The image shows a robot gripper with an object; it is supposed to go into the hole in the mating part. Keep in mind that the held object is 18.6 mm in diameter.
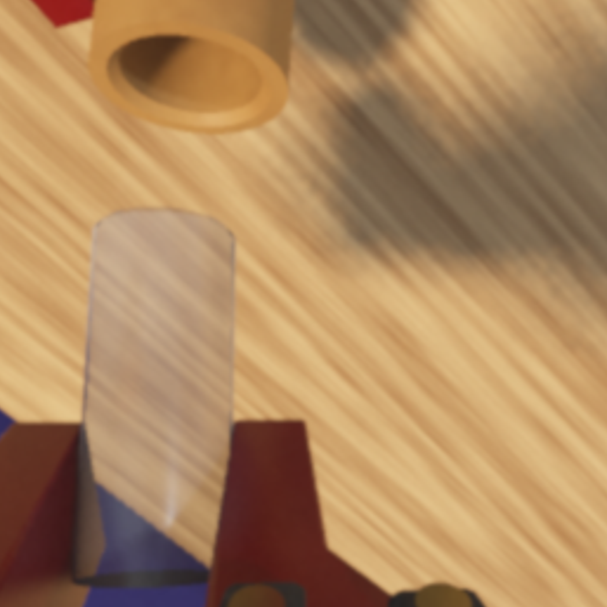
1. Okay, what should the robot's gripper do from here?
Tilt the object's tail end 3° left, pivoting on its leading end. Move the object 2 mm right and 1 mm closer to the camera. Then slide it straight in.

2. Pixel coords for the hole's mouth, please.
x=190, y=85

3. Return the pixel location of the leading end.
x=165, y=231

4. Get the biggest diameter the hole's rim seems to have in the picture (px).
145

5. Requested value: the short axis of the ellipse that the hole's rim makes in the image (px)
76

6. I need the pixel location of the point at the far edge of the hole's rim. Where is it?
x=187, y=120

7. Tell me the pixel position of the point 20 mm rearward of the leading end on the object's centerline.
x=160, y=379

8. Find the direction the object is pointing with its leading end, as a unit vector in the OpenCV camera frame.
[-0.01, -0.98, 0.21]

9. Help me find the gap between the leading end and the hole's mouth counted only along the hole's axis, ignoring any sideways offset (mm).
21

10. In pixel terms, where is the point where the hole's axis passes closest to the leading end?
x=177, y=230

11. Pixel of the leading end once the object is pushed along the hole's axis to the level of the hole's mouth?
x=179, y=87
